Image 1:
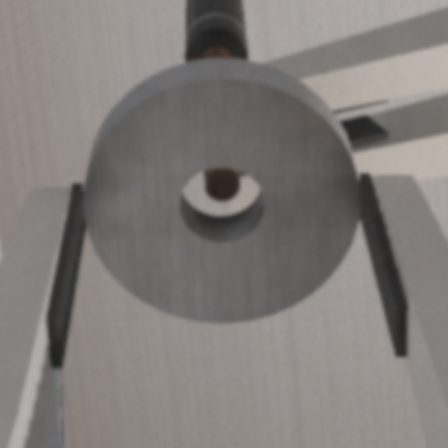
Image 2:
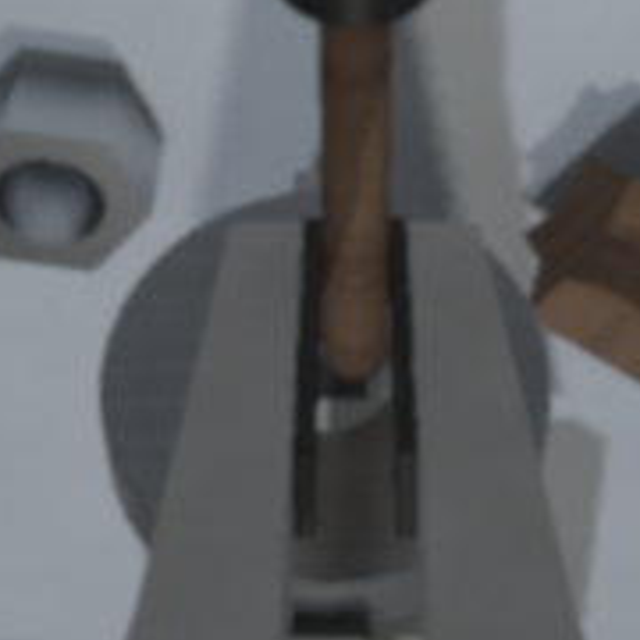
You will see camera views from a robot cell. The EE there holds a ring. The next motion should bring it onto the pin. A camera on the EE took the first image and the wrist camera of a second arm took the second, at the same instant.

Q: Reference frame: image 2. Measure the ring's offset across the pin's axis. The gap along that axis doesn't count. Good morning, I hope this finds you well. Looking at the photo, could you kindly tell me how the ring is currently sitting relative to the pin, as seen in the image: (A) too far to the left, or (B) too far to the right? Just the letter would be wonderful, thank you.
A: A

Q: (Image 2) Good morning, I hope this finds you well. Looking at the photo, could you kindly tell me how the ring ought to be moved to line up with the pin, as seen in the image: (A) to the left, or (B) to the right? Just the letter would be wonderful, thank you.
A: B

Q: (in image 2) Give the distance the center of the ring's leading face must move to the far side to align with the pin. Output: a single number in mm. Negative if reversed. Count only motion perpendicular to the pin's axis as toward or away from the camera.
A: -0.2
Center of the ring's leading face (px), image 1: [220, 179]
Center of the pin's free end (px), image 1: [222, 188]
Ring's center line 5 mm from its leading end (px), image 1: [221, 195]
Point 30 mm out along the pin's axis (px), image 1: [227, 300]
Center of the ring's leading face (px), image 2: [325, 368]
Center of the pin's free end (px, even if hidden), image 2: [355, 357]
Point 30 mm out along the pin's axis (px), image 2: [355, 525]
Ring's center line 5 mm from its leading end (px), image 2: [326, 398]
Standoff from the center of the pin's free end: 2.1 mm
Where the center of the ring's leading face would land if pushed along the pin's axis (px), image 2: [325, 355]
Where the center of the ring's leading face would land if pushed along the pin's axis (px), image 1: [220, 172]
